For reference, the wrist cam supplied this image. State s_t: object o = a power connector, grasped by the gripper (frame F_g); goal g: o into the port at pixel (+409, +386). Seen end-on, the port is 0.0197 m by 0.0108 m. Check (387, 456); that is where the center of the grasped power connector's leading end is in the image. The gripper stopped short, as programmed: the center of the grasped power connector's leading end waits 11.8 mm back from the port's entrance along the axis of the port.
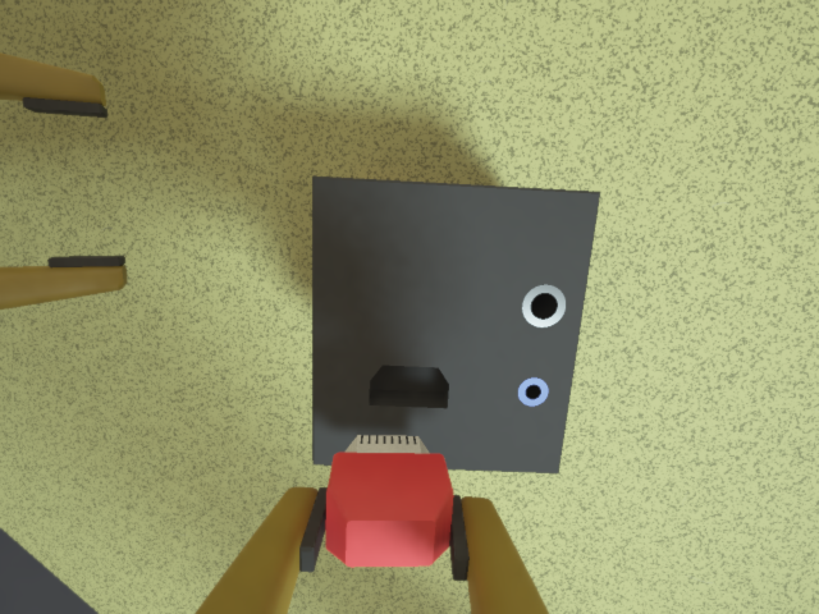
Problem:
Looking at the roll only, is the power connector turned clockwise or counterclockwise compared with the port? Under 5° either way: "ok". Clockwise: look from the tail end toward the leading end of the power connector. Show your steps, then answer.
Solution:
Across its leading end, its midline runs from (344, 455) to (429, 456)
Matched to the port, that would run from (344, 456) to (429, 456)
So it's rolled about 0°
Final answer: ok
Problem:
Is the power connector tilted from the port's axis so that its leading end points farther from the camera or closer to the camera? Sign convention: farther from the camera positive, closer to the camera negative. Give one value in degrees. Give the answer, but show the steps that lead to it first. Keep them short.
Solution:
If it were straight, the power connector would be seen about 33° from end-on
It's seen about 30° from end-on
Its tail end leans 33 - 30 = 3° closer to the camera, so its leading end points farther from the camera
Final answer: +3
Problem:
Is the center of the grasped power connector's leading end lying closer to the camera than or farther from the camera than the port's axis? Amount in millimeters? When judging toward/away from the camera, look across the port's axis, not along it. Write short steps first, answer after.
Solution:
Leading end at (387, 456), port at (409, 386)
Gap along the axis ≈ 11.8 mm
Pushed straight in, it lands at (388, 429)
Its miss has a component of 43.2 px farther from the camera
Scale that way ≈ 3.66 px/mm
Offset = 43.2 / 3.66 = 11.8 mm
Final answer: farther, 11.8 mm
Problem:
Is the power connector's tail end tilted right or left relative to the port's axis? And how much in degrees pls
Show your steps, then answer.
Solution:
Leading end at (387, 456)
20 mm back along its center line: (389, 514)
If it were straight, that would be at (383, 519)
The difference has a component of 6.0 px right
At about 5.51 px/mm, that's 6.0 / 5.51 = 1.1 mm
Its tail end leans asin(1.1 / 20) = 3° that way, so its leading end points left
Final answer: right, 3°
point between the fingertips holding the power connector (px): (389, 500)
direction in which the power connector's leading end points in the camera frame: [-0.07, -0.19, 0.98]
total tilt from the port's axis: 4°
